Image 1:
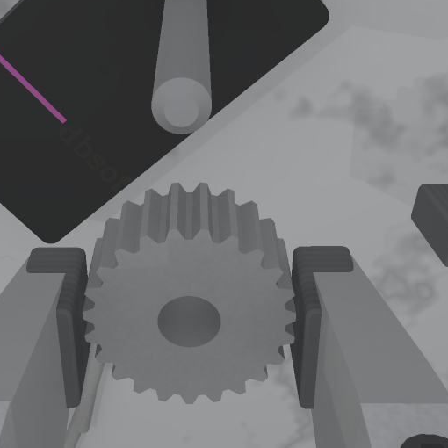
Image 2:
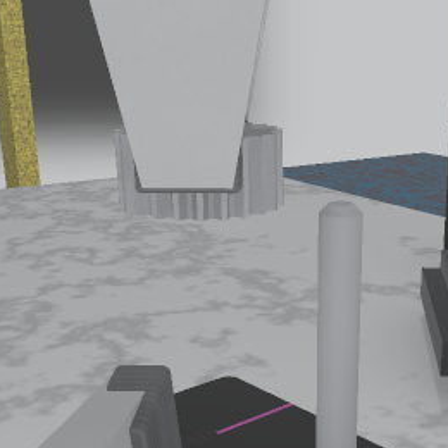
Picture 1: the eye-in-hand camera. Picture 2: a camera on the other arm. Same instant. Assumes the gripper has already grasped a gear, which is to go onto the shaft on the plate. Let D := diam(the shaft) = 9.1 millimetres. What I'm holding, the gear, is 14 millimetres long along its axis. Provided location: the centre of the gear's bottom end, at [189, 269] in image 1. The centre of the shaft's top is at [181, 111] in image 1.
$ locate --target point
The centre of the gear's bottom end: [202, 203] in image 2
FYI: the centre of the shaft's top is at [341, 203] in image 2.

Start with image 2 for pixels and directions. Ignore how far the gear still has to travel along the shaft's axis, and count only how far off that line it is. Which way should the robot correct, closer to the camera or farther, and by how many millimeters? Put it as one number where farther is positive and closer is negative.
+1 mm
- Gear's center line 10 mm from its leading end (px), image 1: [189, 304]
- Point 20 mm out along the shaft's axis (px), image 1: [178, 170]
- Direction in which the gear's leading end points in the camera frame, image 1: [0.04, -0.48, 0.87]
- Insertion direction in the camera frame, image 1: [0.04, -0.48, 0.87]
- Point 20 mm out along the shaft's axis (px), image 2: [343, 101]
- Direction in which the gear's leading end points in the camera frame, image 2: [-0.01, 0.94, 0.34]
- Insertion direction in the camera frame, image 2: [-0.01, 0.94, 0.34]
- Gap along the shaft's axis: 0 mm
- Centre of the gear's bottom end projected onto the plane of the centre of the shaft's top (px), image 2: [202, 204]
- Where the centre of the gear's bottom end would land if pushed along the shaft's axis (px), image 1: [189, 268]
